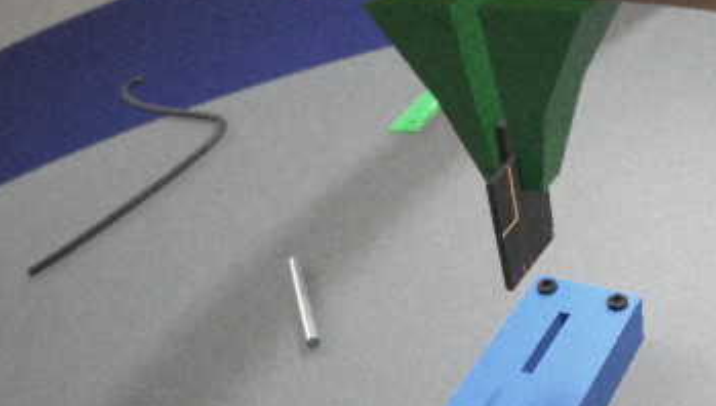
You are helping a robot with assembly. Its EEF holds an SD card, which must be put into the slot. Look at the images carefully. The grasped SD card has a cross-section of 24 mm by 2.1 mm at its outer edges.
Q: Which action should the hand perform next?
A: It's lined up and straight, so guide it straight in.
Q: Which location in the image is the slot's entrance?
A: [546, 341]
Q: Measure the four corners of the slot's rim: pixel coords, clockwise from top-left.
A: [559, 311], [570, 313], [531, 374], [520, 371]
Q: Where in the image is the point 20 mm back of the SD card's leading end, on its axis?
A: [521, 199]
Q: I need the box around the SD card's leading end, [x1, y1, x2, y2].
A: [506, 235, 555, 292]
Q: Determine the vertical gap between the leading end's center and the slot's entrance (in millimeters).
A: 28.3
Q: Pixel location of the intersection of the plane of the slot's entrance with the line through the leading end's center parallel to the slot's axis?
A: [544, 340]
